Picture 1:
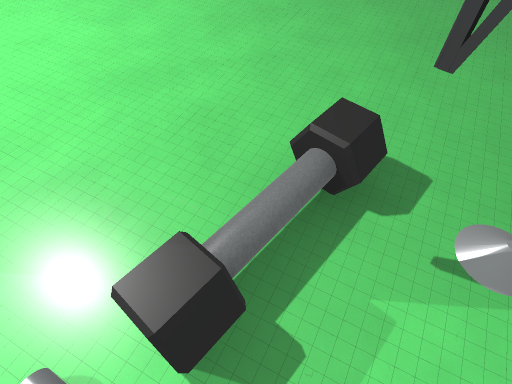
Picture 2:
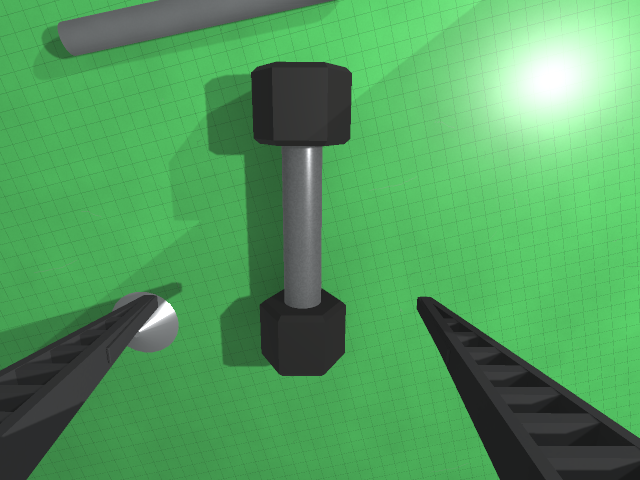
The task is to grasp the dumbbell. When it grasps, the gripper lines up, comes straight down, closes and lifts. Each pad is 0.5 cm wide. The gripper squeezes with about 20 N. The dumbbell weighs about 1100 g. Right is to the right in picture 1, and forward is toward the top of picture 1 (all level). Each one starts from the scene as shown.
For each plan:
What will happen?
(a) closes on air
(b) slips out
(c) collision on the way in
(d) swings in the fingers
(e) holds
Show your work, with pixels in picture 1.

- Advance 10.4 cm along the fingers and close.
Open fingertips: (217, 163) and (345, 253)
Their height above the table: 3.2 cm
Way in: clear.
The fingers overlap it by 0.5 cm from their tips.
They meet a corner or a slope.
That's too steep for friction to hold.
Answer: b

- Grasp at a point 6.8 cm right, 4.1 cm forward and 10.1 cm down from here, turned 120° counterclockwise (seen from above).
Open fingertips: (380, 208) and (376, 105)
Their height above the table: 3.5 cm
Way in: clear.
The fingers overlap it by 1.2 cm from their tips.
They meet a corner or a slope.
That's too steep for friction to hold.
Answer: b

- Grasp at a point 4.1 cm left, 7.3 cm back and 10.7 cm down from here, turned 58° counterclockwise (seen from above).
Open fingertips: (71, 375) and (287, 311)
Their height above the table: 2.9 cm
Way in: clear.
The fingers overlap it by 2.0 cm from their tips.
They meet a corner or a slope.
That's too steep for friction to hold.
Answer: b

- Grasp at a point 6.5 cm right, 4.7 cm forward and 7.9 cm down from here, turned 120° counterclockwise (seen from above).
Open fingertips: (386, 173) and (380, 74)
Their height above the table: 5.7 cm
Way in: clear.
Between the pads: nothing. They close 0.8 cm short of it.
Answer: a

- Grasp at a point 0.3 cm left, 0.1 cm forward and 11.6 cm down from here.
Open fingertips: (215, 174) and (335, 262)
Their height above the table: 1.9 cm
Way in: clear.
The fingers overlap it by 1.7 cm from their tips.
Width at the pads: 2.3 cm
Once gripped, the pads press on it head-on.
Weight: about 1100 g
Center of mass: (271, 209), 0.1 cm horizontally from the middle of where it's gripped
The pads can hold that.
Answer: e
